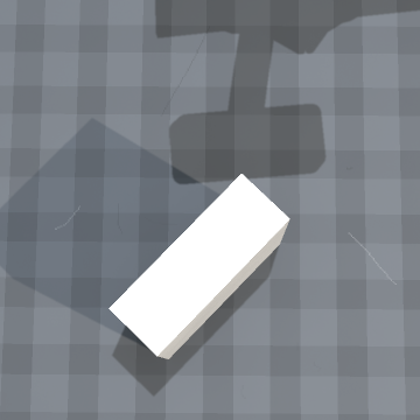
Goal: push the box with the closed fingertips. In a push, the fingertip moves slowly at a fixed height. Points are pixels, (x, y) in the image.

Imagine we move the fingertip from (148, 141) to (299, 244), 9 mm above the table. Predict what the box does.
It slides, and turns clockwise by about 30° (seen from above).
